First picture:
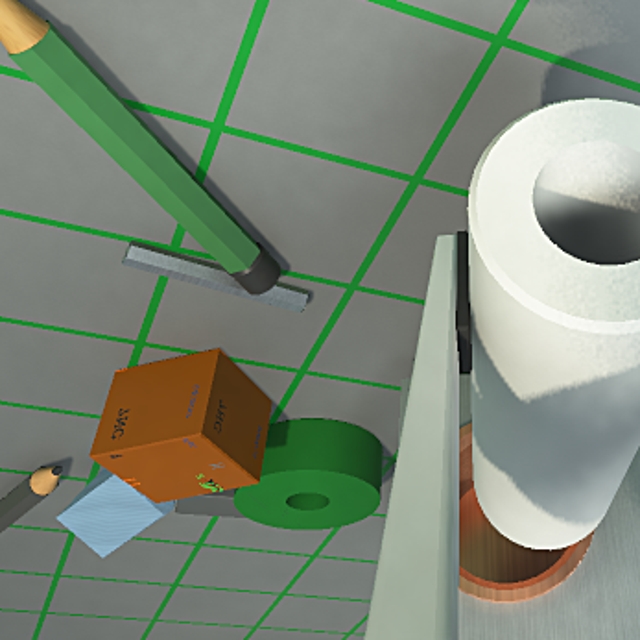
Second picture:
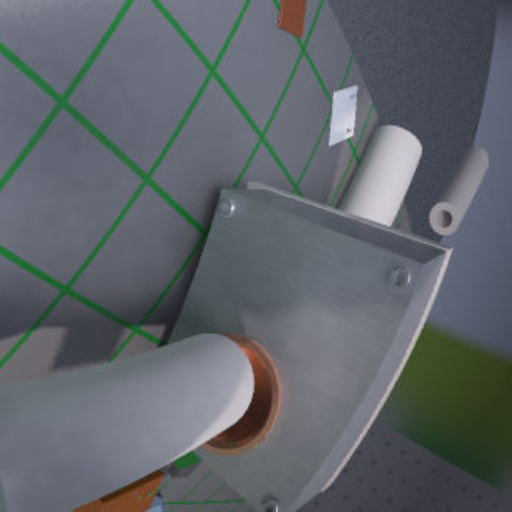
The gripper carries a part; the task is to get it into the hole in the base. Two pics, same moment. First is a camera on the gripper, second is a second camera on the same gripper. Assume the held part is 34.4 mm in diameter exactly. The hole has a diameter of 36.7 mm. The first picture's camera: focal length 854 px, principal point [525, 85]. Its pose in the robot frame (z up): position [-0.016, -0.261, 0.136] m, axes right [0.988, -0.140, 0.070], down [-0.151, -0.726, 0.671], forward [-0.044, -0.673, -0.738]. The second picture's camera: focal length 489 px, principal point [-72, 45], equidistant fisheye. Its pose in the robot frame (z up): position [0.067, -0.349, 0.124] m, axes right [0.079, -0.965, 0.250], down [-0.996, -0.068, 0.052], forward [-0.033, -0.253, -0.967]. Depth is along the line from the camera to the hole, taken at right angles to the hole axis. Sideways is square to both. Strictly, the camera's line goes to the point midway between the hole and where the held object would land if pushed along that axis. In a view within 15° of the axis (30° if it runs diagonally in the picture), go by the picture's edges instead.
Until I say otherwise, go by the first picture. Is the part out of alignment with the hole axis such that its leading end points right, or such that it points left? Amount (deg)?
Left, 3 deg
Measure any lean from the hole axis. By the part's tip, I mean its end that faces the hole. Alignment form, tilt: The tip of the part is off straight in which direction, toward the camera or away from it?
The tip is off straight by 9° away from the camera.
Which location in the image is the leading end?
[544, 469]
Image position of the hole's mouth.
[507, 500]
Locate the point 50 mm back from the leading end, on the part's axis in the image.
[559, 399]
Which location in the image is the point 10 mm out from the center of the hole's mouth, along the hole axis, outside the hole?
[506, 483]
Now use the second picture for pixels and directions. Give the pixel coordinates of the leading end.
[206, 383]
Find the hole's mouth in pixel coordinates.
[224, 395]
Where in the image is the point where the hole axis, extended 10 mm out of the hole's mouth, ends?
[206, 402]
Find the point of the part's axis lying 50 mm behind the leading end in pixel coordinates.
[100, 428]
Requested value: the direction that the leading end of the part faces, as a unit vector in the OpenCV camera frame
[0.88, 0.23, 0.41]
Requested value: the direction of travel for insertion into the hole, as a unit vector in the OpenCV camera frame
[0.95, 0.20, 0.25]
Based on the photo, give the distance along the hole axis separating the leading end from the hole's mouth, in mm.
15 mm
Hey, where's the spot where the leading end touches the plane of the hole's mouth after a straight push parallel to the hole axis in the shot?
[235, 373]
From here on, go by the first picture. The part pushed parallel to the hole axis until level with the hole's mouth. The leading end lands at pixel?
[544, 496]
